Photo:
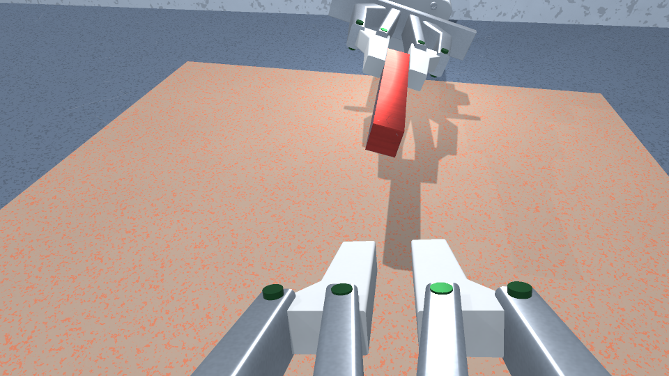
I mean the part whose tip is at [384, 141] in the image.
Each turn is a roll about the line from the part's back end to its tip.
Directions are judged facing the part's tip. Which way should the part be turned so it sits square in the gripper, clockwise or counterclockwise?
Clockwise
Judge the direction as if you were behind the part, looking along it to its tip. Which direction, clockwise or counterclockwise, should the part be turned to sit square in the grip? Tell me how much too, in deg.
Counterclockwise, 3°
